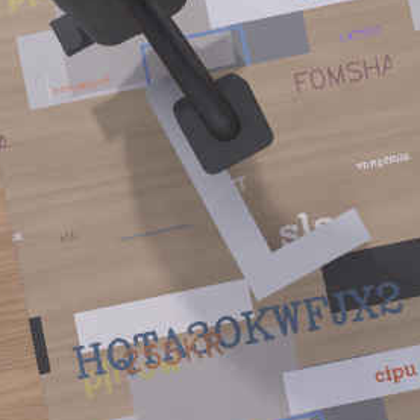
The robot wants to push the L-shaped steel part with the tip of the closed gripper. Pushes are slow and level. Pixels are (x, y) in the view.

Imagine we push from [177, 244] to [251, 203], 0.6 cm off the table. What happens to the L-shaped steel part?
It slides along with almost no turn.
